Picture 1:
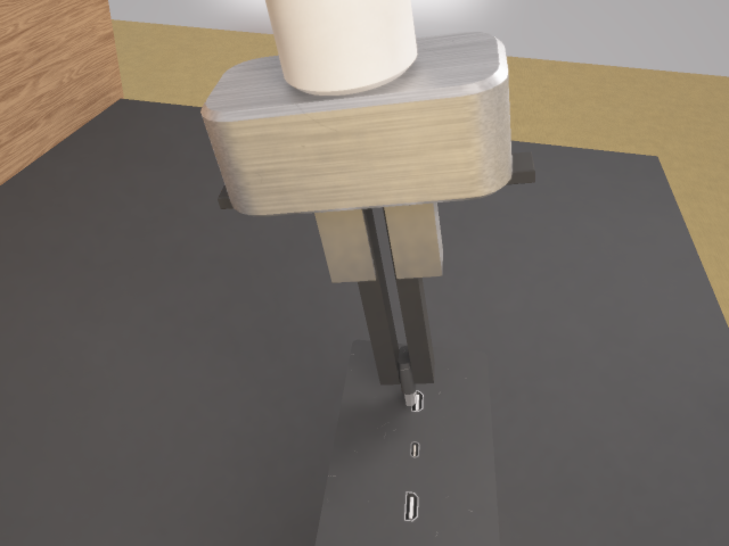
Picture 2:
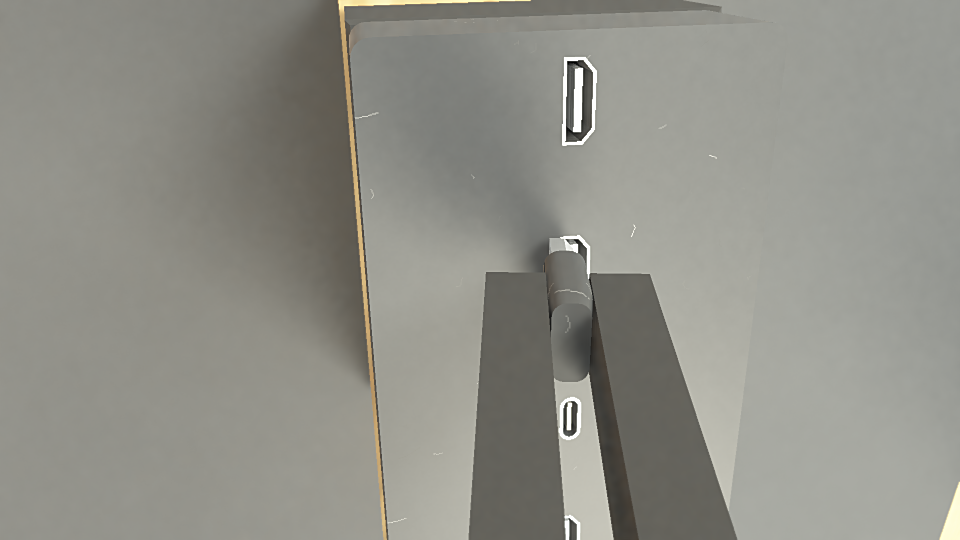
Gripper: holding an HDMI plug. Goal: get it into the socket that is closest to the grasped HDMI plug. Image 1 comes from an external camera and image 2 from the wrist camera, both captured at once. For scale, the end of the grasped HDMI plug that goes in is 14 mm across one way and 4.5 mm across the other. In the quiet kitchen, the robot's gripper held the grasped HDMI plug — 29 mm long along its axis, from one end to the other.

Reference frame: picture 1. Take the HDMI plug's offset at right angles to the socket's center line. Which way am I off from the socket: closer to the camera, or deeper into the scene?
Deeper into the scene.
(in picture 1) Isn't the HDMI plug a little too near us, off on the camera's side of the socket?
No
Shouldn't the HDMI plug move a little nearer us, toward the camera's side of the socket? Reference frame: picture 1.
Yes
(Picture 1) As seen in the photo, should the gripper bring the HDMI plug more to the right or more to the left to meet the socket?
It should bring it more to the right.
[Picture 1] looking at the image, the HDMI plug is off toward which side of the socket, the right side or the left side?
the left side
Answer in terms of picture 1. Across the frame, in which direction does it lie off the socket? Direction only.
left
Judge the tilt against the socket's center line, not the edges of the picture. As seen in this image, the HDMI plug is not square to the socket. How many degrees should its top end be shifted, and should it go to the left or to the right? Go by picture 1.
11 degrees, to the right
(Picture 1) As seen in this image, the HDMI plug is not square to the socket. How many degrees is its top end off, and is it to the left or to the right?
11 degrees, to the left
